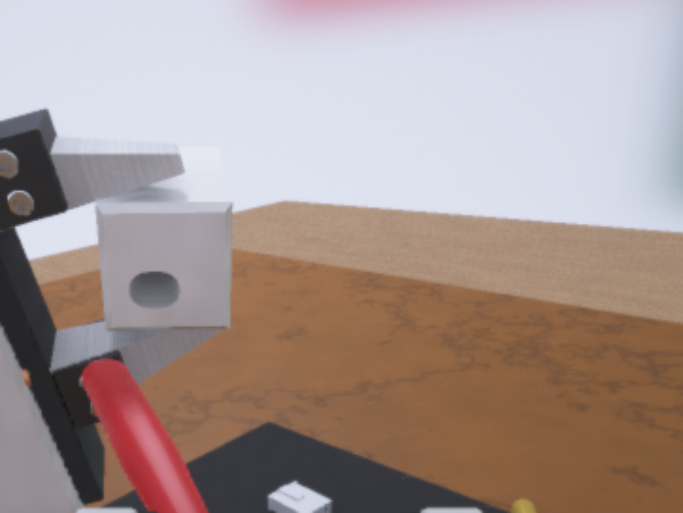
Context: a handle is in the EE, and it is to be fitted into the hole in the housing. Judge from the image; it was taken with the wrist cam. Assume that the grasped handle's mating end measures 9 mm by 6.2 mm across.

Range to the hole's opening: 15.7 cm
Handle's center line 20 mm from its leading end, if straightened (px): x=90, y=425
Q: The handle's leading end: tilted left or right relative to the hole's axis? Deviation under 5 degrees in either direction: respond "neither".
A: Left
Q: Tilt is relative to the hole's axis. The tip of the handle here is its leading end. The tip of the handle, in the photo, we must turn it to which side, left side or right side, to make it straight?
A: right
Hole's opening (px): x=154, y=290
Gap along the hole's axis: 24 mm
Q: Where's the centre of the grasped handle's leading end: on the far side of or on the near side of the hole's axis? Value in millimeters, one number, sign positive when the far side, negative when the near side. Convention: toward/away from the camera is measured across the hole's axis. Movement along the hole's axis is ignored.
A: 8
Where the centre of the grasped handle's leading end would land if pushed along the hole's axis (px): x=109, y=316
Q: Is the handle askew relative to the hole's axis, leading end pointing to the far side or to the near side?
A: Far side
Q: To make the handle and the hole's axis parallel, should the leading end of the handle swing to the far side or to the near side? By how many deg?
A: Near side, 9 degrees
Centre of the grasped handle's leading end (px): x=100, y=368
